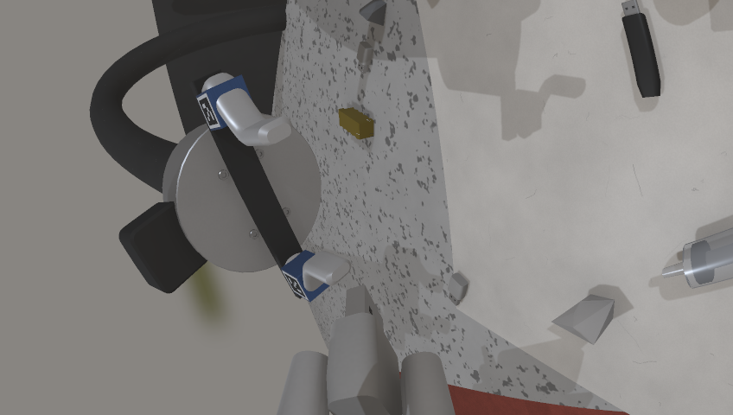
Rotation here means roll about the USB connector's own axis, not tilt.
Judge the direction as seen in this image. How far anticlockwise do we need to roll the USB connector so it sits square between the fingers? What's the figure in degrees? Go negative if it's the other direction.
-22
